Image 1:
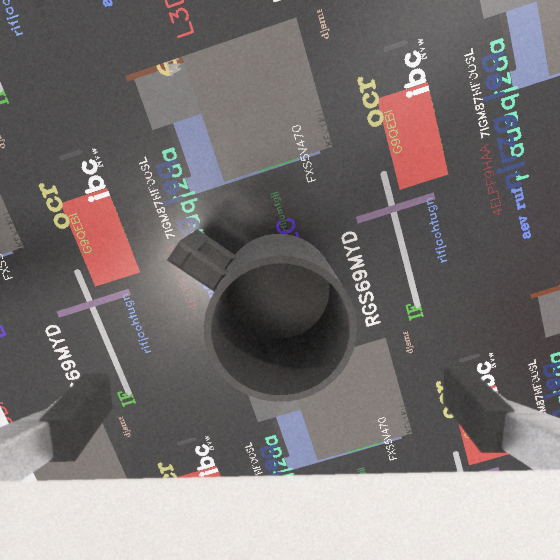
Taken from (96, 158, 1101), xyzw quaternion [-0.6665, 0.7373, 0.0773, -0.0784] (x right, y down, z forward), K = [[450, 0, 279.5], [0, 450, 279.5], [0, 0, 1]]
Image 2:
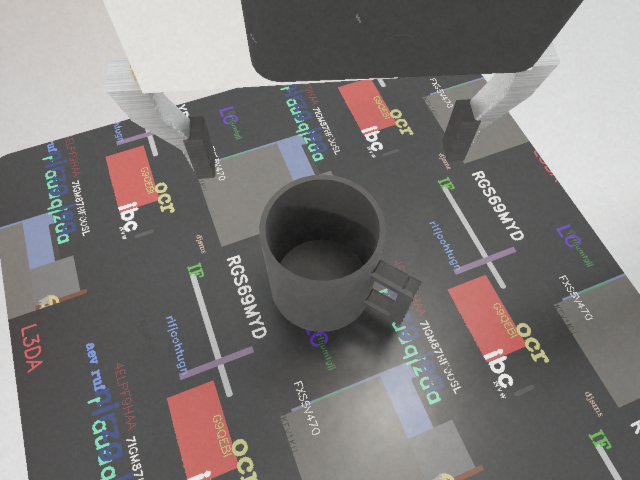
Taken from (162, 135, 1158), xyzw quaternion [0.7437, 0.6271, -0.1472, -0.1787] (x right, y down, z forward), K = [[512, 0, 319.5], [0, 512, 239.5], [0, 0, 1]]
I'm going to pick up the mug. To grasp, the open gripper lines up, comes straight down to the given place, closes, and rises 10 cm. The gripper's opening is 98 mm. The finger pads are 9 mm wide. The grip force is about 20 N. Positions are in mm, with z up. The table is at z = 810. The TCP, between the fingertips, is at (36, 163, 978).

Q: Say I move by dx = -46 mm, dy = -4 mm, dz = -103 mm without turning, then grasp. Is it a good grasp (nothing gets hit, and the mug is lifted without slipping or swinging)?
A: No.

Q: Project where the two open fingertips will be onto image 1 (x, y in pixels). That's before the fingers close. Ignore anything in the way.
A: (201, 381) and (382, 377)

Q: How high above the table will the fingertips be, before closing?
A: 66 mm

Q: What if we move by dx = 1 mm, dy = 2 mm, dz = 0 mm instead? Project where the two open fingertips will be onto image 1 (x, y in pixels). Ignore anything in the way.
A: (103, 389) and (435, 383)

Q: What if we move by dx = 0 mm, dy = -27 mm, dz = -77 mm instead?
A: (227, 308) and (439, 305)

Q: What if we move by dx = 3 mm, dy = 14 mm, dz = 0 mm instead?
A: (63, 387) and (395, 381)
